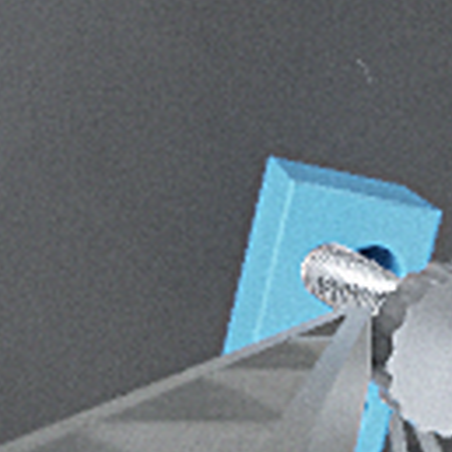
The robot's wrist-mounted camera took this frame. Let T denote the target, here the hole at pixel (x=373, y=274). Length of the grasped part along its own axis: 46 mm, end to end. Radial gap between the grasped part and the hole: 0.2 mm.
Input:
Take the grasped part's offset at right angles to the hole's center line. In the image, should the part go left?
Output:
No
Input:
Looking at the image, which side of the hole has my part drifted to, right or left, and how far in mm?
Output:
Left, 11.0 mm
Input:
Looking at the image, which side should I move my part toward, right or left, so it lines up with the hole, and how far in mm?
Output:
Right, 11.0 mm
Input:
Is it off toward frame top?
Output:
Yes
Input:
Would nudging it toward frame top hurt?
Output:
Yes
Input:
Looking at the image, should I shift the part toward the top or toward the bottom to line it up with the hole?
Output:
Shift it toward the bottom of the image.
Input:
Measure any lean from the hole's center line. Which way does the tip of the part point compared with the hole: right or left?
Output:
Left
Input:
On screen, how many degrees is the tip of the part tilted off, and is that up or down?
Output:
4°, up
